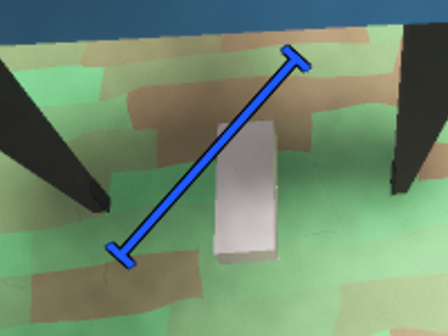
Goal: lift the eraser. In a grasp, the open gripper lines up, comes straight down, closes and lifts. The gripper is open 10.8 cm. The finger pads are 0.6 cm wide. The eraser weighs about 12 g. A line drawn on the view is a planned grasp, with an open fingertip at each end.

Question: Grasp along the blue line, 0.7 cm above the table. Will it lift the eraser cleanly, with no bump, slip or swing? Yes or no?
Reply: No
